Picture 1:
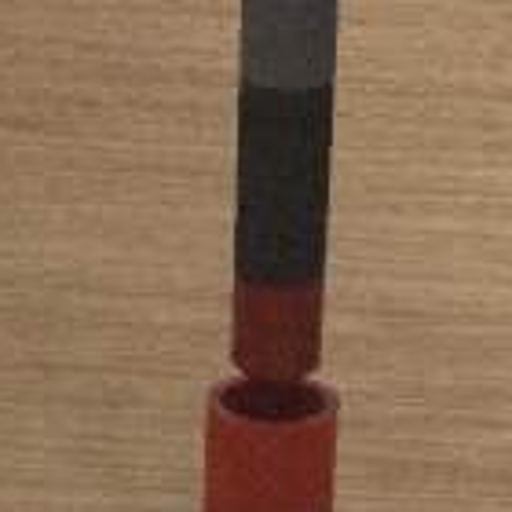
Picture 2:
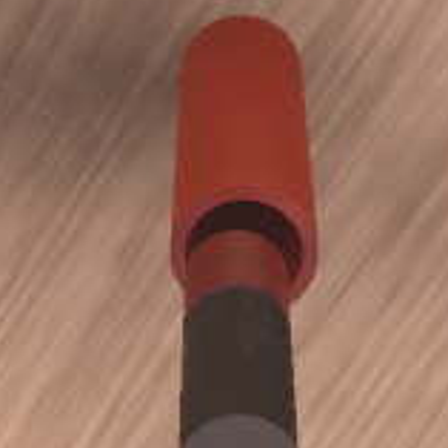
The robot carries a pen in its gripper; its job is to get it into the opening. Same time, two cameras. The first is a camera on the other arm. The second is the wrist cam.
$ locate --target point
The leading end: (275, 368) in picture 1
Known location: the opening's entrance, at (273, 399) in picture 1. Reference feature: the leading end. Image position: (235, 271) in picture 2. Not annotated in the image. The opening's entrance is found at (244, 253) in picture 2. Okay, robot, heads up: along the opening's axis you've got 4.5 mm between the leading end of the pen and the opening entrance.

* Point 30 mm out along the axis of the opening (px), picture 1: (284, 153)
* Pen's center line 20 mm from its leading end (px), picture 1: (282, 203)
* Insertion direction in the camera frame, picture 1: [-0.02, 0.86, 0.52]
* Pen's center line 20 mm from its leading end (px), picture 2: (237, 376)
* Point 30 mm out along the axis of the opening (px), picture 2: (247, 413)
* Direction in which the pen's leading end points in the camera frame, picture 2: [-0.03, -0.31, 0.95]
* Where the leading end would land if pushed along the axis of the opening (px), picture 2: (235, 250)
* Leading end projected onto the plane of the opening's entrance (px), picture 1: (274, 403)

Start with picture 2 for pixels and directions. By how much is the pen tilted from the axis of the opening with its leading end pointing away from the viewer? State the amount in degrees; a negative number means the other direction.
0

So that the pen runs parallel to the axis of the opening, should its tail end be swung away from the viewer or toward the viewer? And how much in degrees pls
0°
